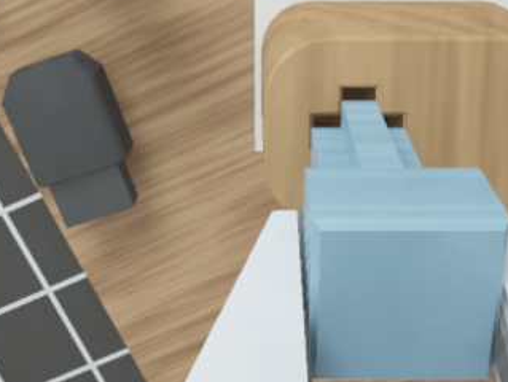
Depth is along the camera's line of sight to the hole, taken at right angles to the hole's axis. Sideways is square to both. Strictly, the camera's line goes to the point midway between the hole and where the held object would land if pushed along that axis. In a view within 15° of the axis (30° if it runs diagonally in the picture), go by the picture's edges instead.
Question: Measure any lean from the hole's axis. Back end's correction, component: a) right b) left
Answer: a
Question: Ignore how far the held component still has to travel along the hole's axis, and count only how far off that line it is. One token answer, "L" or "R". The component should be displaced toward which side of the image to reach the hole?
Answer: R
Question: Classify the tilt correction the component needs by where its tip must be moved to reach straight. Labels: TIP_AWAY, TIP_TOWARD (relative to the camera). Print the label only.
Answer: TIP_AWAY
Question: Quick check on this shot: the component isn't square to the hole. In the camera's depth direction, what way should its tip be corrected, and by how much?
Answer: Away from the camera, 4.9°
